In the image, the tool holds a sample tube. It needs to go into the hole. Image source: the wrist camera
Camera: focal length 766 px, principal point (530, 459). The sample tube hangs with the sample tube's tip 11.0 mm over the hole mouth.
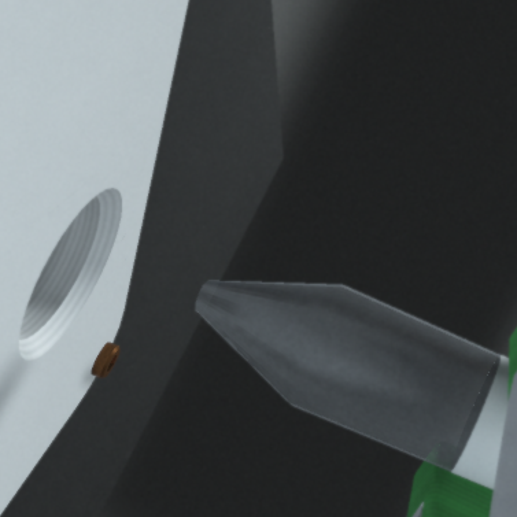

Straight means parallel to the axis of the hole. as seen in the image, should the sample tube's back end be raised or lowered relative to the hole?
it should be lowered.

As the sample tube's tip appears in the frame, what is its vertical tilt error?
Tip tilted down

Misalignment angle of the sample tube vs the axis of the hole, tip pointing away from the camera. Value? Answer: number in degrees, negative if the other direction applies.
10

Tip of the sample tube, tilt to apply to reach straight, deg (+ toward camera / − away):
10°

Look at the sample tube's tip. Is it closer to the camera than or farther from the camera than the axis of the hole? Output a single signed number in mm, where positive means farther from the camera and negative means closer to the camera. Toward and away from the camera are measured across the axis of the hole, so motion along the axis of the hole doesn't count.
6.1

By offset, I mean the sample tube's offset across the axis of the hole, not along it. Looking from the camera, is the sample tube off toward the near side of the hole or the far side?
Far side

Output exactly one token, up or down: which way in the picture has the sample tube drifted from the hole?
up

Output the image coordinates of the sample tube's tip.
(203, 296)

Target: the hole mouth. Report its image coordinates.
(73, 275)

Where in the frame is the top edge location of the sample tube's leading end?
(209, 280)

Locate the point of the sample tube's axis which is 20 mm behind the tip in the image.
(366, 366)

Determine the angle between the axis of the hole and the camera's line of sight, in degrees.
76

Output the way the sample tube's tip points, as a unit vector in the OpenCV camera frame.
[-0.91, -0.39, -0.17]

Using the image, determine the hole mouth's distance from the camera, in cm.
9.4 cm

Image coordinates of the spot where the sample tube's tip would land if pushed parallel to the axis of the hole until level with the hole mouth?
(106, 246)
